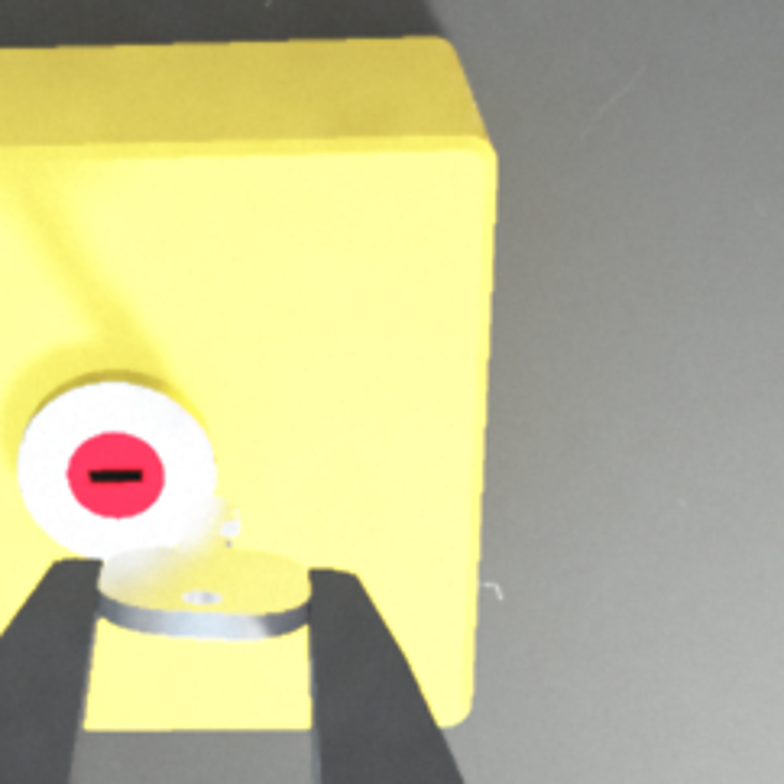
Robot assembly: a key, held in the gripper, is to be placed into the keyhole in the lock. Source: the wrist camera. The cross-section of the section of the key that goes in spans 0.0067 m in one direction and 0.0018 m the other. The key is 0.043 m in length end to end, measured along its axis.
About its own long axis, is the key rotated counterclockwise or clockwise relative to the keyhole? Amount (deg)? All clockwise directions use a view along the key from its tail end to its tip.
4° clockwise

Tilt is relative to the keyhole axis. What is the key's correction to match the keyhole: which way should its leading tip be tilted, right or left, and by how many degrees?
Left, 2 degrees

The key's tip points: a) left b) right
b

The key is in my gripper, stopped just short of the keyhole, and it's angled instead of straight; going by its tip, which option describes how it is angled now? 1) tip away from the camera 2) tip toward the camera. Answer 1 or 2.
1

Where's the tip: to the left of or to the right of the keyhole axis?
right

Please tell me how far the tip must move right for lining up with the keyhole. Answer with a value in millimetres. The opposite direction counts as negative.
-12
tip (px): (213, 504)
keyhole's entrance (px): (116, 476)
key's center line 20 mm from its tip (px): (208, 554)
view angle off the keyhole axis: 28°
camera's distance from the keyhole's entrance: 22.7 cm
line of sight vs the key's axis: 16°
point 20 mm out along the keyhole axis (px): (104, 556)
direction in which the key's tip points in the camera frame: [0.05, -0.29, 0.96]
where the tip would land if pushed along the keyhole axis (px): (214, 478)
